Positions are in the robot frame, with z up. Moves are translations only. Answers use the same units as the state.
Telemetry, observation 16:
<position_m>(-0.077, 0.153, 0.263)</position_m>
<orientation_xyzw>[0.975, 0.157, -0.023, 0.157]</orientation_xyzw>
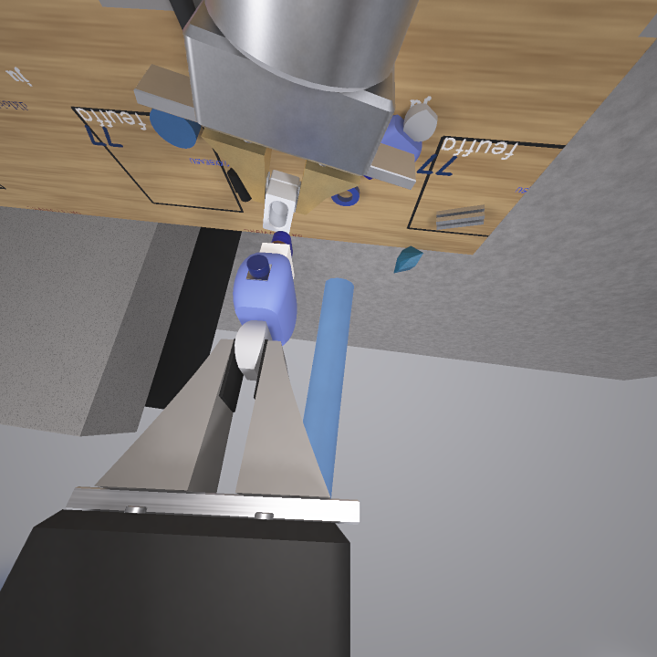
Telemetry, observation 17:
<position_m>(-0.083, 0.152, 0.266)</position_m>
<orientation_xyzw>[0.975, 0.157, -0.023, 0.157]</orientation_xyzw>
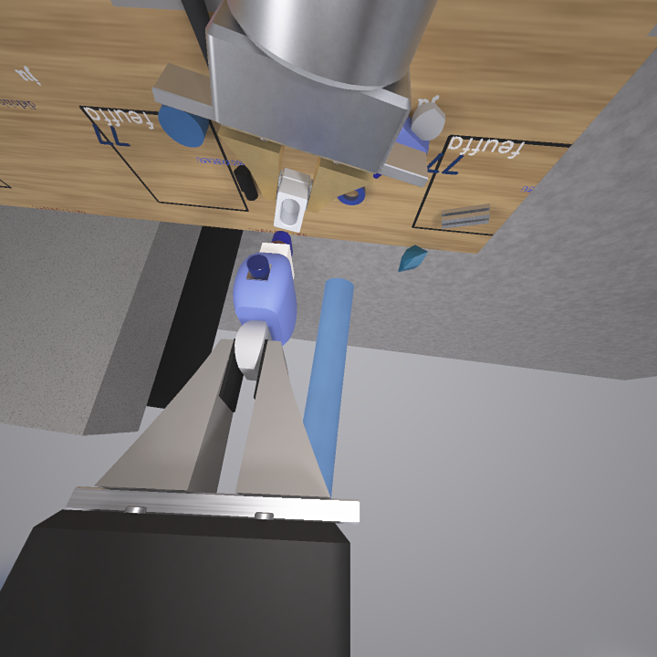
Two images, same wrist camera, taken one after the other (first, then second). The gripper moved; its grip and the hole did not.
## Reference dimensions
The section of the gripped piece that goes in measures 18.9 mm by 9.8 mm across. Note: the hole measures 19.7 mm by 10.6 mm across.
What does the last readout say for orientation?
[0.975, 0.157, -0.023, 0.157]
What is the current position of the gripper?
(-0.083, 0.152, 0.266)
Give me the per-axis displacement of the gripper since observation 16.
(-0.006, -0.001, 0.003)
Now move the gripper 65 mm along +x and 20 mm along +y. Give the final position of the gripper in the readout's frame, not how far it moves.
(-0.018, 0.172, 0.266)
